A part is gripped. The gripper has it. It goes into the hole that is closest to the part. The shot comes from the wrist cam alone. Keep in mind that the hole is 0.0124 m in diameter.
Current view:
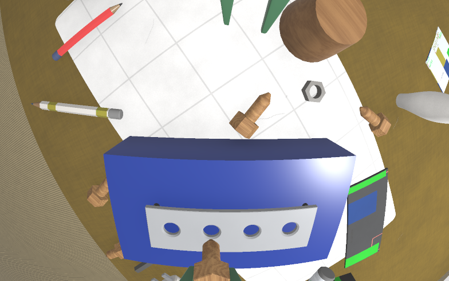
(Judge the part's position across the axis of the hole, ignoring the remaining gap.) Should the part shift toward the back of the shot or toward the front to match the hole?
Toward the front
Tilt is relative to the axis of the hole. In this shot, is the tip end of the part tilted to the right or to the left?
It's tilted to the left.
